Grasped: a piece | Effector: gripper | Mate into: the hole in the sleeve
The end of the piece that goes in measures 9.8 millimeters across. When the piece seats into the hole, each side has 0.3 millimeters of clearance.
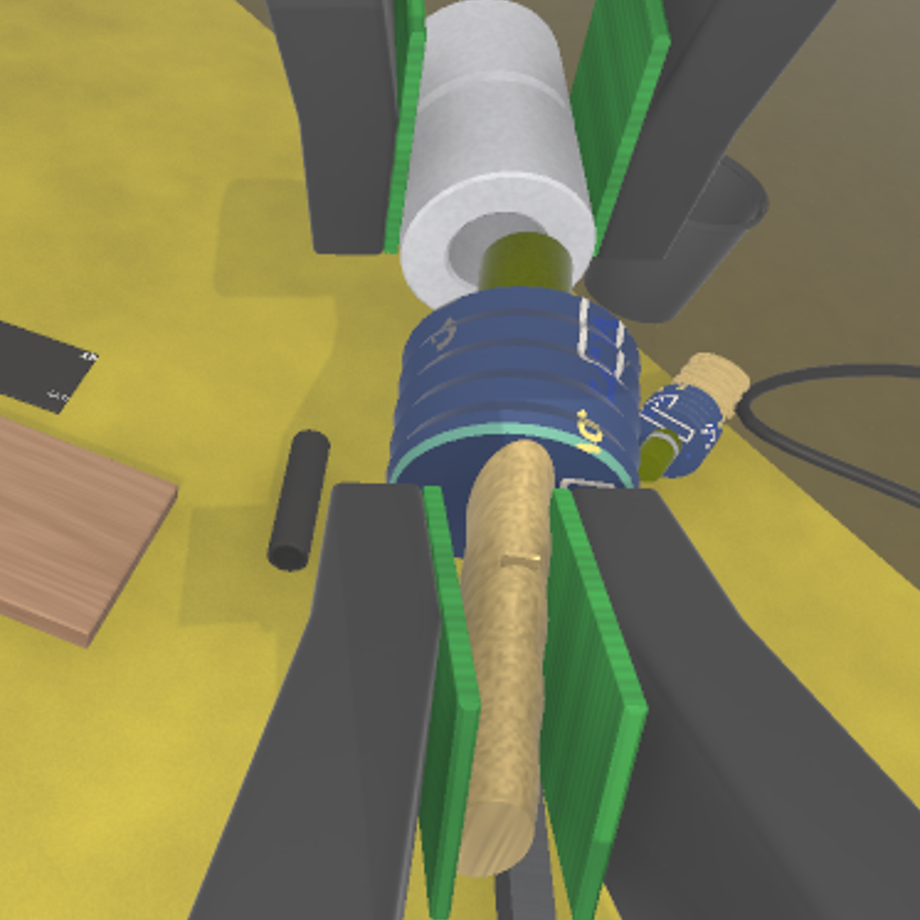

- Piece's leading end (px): [526, 264]
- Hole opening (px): [497, 254]
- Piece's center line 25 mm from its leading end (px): [512, 450]
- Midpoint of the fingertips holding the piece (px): [481, 589]
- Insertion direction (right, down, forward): [0.02, -0.82, 0.57]
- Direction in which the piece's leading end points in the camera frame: [0.16, -0.84, 0.51]
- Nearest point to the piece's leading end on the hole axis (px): [498, 264]
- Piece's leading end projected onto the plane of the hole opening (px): [524, 254]
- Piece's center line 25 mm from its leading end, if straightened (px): [552, 443]

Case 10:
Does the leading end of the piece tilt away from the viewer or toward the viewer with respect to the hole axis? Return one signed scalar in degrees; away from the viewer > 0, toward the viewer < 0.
-1

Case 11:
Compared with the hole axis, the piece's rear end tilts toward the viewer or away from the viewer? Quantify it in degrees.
Away, 1°

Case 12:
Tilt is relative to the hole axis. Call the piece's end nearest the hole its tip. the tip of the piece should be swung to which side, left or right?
left

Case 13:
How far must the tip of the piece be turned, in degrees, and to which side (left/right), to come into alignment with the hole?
9 degrees, left

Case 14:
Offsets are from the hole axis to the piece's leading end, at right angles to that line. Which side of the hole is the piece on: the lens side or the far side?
the far side

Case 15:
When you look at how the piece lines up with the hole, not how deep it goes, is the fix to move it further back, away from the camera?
No

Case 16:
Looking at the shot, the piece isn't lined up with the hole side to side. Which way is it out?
Right
